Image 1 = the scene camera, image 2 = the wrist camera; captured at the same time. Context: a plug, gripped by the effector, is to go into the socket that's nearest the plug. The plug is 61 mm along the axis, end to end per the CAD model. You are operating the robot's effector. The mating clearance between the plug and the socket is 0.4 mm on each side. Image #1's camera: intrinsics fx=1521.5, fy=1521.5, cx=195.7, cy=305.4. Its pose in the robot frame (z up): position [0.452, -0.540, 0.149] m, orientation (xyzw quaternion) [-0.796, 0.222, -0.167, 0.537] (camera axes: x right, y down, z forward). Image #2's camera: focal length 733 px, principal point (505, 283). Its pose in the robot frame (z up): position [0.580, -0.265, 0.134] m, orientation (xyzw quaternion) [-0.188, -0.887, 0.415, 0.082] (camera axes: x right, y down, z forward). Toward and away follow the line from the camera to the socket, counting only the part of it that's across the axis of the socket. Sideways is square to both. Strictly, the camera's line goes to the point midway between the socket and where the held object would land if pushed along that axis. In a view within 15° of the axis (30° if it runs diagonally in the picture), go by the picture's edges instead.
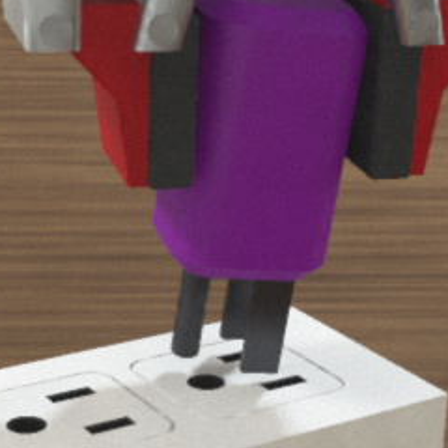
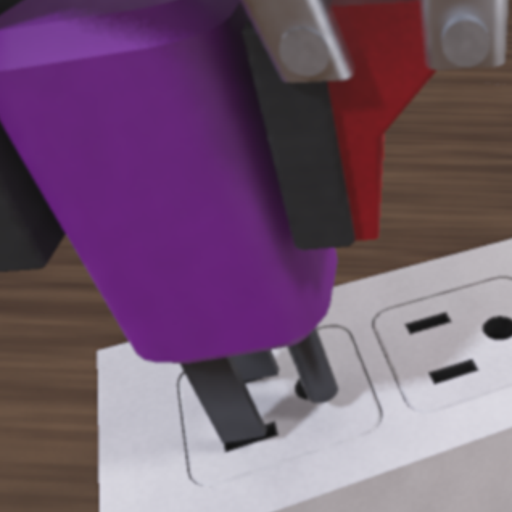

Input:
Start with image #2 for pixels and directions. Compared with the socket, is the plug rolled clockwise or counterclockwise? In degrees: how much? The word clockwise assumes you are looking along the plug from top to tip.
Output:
Clockwise, 18 degrees
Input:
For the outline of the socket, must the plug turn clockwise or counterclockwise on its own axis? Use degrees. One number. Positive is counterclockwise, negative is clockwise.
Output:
18
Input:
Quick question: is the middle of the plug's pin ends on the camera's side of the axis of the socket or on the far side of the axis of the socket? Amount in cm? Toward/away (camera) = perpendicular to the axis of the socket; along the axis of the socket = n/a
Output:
Camera's side, 0.38 cm
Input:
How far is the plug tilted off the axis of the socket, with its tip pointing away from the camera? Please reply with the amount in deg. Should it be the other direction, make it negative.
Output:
-5
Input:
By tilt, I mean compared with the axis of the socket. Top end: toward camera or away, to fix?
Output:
toward
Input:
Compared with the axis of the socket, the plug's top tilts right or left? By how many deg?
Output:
Left, 5 degrees
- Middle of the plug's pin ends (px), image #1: (218, 354)
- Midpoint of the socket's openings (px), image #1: (236, 374)
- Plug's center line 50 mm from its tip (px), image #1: (267, 62)
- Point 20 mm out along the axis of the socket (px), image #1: (240, 261)
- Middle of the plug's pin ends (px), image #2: (286, 400)
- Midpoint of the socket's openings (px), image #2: (277, 396)
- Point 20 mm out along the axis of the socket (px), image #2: (247, 302)
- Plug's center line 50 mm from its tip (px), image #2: (150, 91)
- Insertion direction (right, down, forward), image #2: [0.01, 0.77, 0.64]
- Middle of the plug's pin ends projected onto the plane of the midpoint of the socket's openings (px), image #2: (289, 411)
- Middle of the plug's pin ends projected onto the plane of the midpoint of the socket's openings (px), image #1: (217, 368)
